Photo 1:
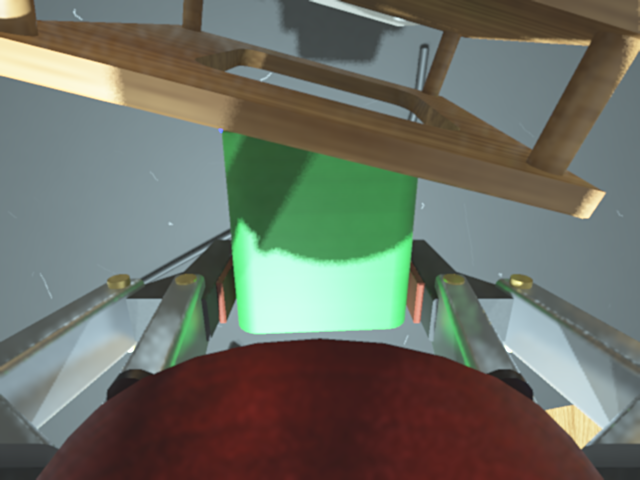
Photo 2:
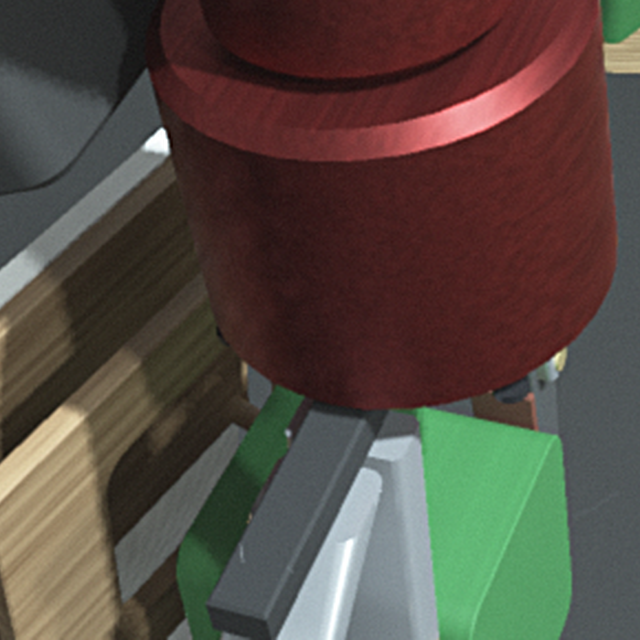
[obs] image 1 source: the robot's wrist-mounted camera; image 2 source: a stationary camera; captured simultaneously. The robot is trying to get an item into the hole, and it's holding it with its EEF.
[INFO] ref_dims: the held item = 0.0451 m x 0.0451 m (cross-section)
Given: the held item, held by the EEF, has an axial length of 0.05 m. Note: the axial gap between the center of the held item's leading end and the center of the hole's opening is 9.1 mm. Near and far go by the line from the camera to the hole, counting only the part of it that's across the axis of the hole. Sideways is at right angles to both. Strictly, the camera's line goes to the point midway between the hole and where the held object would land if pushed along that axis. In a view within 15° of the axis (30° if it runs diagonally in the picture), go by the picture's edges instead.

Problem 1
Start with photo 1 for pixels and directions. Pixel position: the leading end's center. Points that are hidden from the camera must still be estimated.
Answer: (318, 125)
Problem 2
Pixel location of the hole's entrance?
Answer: (326, 101)
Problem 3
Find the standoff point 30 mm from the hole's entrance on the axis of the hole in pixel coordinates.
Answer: (297, 222)
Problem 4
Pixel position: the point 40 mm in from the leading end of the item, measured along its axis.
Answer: (318, 261)
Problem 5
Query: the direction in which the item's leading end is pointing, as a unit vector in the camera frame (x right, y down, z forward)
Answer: [0.00, -0.94, -0.35]
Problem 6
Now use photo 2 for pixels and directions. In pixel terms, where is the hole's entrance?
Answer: (205, 461)
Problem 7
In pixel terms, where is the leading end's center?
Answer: (252, 547)
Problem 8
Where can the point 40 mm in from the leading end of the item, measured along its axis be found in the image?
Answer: (469, 601)
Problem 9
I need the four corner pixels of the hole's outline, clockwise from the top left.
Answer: (285, 288), (290, 452), (127, 632), (102, 473)
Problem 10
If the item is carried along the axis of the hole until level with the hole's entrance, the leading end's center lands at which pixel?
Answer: (210, 521)
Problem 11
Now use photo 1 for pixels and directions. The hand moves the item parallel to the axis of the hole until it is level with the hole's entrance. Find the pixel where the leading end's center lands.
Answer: (327, 89)
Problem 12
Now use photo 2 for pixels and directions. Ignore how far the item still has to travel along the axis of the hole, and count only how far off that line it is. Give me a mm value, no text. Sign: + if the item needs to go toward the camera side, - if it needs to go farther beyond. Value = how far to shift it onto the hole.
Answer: 15
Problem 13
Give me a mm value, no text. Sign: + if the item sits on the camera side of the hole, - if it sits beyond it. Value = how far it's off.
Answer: -15
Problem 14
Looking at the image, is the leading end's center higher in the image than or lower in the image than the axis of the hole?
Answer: Lower
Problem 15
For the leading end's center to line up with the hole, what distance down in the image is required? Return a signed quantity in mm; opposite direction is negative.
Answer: -8
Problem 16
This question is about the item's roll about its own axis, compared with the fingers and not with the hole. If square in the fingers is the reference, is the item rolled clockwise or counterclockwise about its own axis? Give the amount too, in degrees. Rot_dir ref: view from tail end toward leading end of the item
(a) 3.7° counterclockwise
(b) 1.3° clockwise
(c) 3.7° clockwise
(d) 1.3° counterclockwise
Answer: c
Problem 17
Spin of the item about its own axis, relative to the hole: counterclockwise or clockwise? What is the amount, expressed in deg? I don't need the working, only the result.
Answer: Clockwise, 3.7°
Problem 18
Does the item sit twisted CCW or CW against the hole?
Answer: It sits twisted 3.7° CW.
